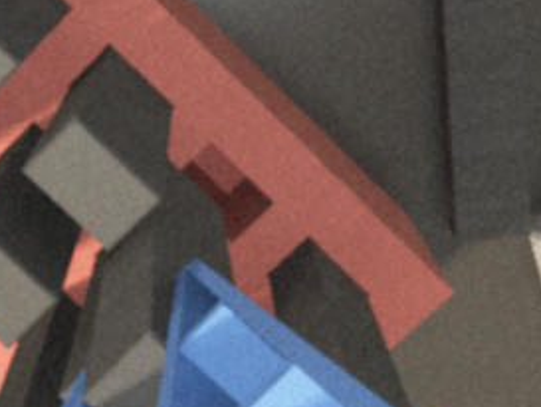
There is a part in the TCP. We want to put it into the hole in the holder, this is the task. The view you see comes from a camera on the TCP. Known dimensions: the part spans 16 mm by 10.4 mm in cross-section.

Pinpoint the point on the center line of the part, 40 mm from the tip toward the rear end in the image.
(170, 267)
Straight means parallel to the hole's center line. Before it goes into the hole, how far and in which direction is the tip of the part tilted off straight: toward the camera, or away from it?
2° away from the camera
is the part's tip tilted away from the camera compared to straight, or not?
yes
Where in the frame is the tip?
(169, 197)
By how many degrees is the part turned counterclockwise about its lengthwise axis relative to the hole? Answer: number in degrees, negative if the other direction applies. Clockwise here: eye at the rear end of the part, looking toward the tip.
1
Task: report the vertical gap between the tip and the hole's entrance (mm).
3.2 mm
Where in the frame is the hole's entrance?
(221, 192)
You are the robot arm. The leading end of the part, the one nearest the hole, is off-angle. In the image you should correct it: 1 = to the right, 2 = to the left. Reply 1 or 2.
1
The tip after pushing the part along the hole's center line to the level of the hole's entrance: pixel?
(169, 192)
